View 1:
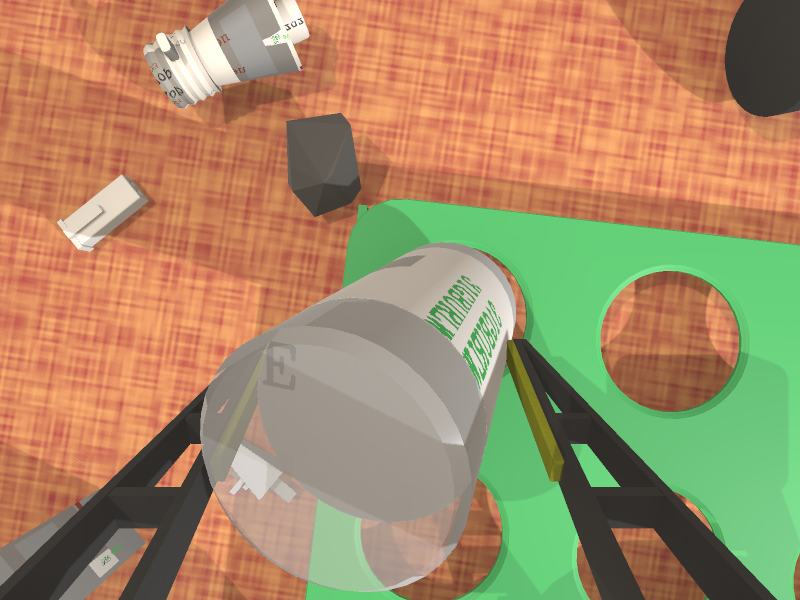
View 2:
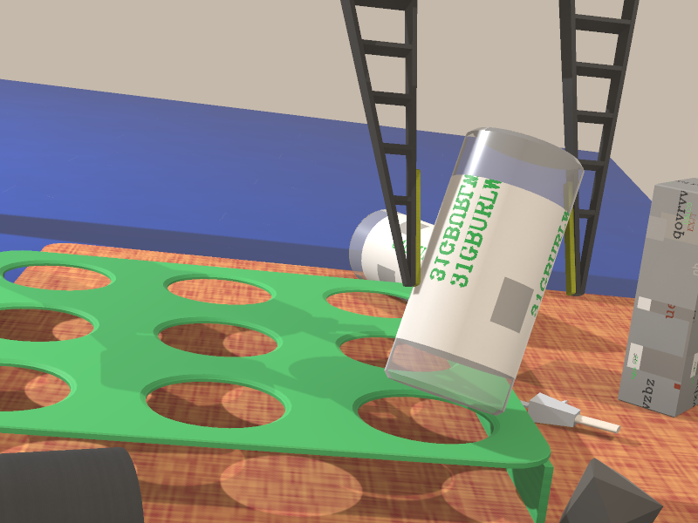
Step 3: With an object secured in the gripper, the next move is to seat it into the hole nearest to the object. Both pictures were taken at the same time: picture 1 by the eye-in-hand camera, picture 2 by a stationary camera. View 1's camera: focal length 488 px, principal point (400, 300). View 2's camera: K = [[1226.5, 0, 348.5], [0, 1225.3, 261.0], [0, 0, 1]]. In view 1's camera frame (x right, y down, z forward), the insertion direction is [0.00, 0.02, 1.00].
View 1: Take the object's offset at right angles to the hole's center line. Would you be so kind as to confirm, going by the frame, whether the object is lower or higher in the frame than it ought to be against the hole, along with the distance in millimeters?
Higher, 2 mm
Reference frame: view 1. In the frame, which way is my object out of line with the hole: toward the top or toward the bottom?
top
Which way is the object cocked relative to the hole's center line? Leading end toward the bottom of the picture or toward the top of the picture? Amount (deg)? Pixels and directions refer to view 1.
15° up
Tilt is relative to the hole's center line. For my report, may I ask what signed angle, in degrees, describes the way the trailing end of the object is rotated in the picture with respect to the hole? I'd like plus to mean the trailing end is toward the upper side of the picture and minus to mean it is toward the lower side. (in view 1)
-15°
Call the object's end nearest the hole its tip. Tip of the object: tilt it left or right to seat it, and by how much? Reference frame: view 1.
Left by 17°
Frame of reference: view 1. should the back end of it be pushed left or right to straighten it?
right
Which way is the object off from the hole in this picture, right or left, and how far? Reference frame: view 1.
Left, 4 mm
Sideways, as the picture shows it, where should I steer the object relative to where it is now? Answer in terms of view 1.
Further right
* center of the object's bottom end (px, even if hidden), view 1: (446, 309)
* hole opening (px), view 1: (456, 316)
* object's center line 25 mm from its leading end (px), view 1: (428, 333)
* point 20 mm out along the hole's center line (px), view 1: (464, 316)
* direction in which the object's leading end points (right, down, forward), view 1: [0.29, -0.24, 0.93]
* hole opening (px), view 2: (426, 415)
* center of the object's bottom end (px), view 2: (442, 396)
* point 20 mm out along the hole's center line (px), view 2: (433, 361)
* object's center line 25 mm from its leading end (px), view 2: (465, 328)
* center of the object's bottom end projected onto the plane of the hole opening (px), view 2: (439, 417)
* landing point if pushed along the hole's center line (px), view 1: (444, 309)
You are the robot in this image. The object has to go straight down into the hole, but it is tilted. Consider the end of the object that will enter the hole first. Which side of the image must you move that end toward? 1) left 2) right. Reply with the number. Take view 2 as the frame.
2
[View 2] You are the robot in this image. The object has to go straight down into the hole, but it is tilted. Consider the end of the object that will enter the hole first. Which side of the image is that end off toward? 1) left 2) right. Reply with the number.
1
